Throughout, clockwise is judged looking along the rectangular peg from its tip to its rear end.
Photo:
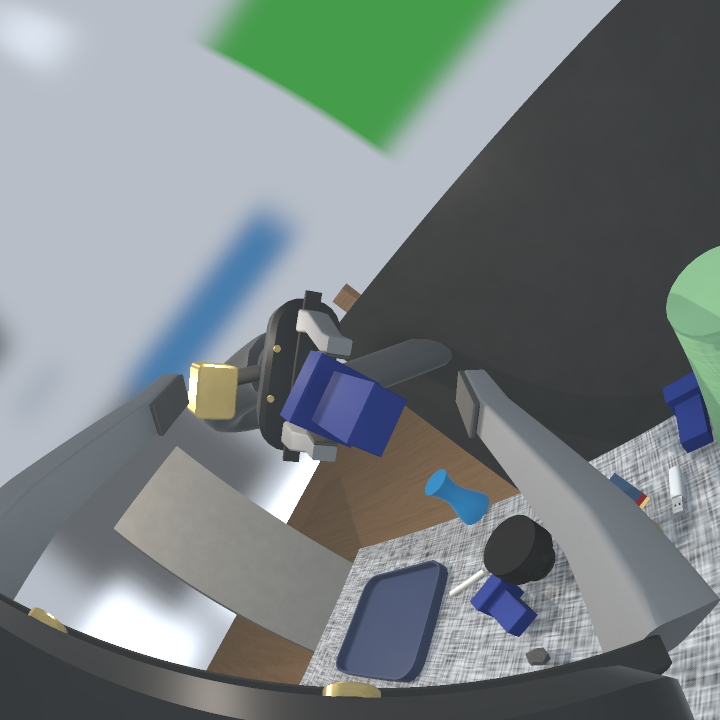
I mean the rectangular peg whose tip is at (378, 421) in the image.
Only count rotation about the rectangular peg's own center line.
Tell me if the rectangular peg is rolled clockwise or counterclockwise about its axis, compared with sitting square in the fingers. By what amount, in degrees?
19° clockwise

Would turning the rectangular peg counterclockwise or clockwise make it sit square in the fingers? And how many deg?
19° counterclockwise
